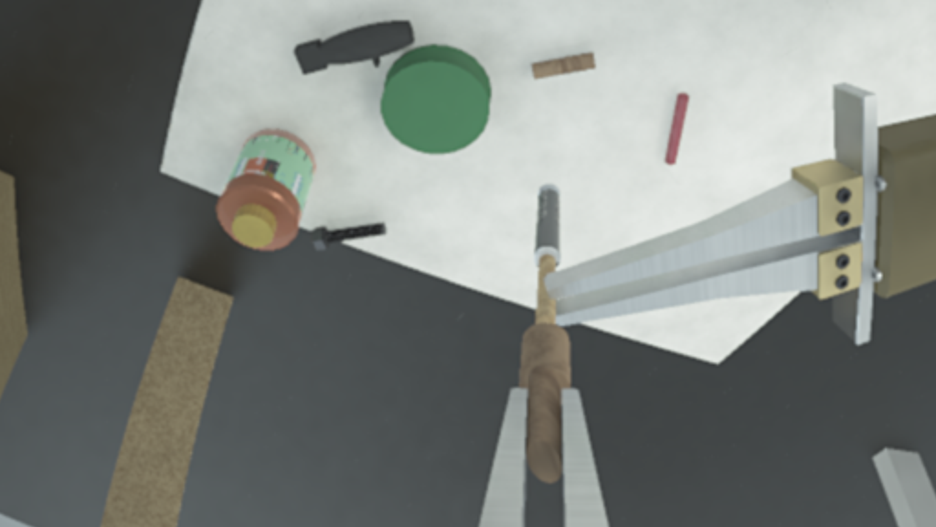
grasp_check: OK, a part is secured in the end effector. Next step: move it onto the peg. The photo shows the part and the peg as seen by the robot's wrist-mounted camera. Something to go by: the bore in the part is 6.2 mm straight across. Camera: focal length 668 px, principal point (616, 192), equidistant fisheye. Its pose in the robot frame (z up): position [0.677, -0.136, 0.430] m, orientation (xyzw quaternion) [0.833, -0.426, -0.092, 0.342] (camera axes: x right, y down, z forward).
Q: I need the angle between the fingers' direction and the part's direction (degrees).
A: 0°
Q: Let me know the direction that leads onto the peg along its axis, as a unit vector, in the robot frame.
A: [-0.22, -0.24, -0.95]
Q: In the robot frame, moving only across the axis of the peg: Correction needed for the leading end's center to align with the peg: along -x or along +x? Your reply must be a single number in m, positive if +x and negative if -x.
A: -0.0019
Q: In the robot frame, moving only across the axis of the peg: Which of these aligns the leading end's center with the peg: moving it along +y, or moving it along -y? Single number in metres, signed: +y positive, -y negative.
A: -0.0011
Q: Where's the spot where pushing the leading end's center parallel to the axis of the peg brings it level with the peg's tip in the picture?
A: (546, 320)
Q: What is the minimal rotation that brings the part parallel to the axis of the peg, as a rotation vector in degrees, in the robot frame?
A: [0, 0, 0]
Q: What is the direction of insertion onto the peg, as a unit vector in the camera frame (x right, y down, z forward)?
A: [-0.08, -0.37, 0.92]
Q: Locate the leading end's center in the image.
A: (545, 341)
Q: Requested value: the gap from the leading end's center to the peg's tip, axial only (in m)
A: 0.0105 m
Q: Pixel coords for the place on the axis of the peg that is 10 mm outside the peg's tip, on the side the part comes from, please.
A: (545, 347)
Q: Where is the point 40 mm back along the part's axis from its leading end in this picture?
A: (544, 443)
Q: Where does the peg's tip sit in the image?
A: (545, 326)
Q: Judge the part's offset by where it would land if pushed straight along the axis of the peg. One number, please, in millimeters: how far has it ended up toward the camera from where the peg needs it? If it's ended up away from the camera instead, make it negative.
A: +2.3 mm
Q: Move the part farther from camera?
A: Yes
